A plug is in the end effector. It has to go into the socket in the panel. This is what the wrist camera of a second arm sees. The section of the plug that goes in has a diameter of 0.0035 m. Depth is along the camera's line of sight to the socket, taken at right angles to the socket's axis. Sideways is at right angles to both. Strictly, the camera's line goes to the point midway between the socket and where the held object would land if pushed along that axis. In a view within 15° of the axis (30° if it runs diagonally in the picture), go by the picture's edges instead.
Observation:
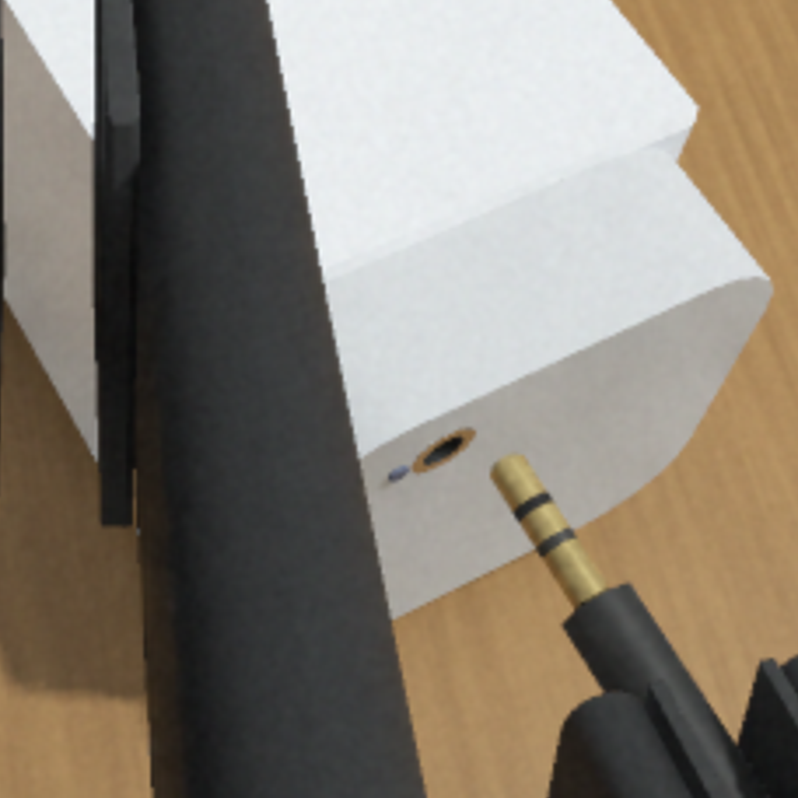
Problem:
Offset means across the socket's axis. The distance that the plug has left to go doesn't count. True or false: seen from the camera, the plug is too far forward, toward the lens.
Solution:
True

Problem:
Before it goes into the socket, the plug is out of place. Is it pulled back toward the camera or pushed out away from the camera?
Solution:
Pulled back

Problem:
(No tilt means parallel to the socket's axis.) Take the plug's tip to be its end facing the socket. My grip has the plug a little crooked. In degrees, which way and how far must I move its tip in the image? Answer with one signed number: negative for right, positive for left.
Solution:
2°

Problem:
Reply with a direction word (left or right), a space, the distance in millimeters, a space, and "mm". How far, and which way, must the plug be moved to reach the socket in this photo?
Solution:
left 3.9 mm
